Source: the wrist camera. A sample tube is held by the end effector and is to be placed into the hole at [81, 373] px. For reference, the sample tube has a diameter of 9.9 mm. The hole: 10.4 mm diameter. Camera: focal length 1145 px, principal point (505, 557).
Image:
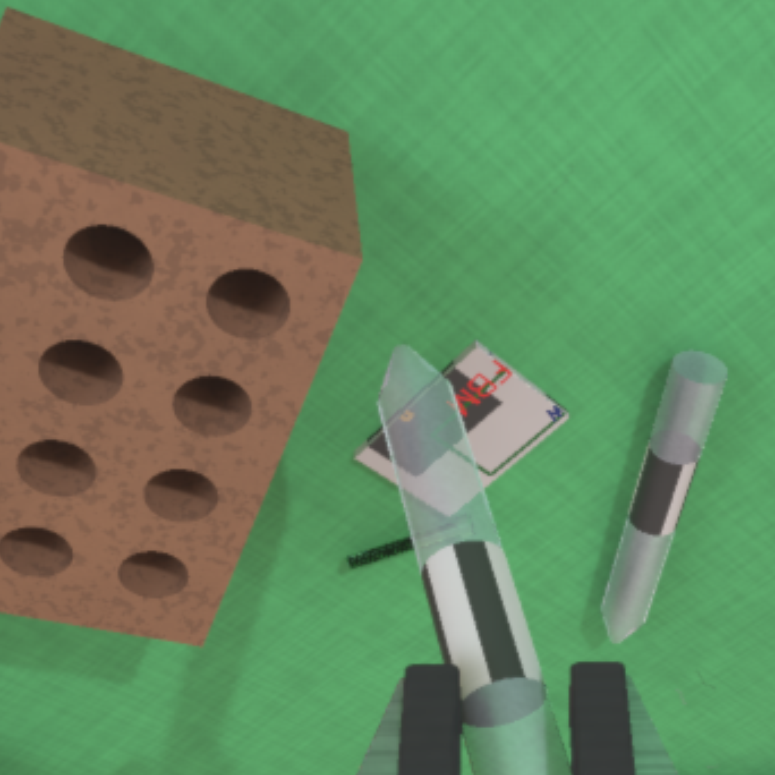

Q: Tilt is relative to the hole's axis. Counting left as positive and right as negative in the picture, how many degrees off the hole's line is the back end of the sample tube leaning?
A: -7°
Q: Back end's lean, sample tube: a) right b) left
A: a
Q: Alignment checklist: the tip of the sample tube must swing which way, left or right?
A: right
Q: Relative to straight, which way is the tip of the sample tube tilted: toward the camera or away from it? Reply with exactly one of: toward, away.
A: toward
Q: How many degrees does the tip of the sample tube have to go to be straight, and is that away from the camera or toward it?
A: 7°, away from the camera
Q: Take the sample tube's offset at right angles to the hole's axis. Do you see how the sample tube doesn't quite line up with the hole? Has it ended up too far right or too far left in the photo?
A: It's ended up too far right.
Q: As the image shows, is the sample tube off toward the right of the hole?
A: Yes
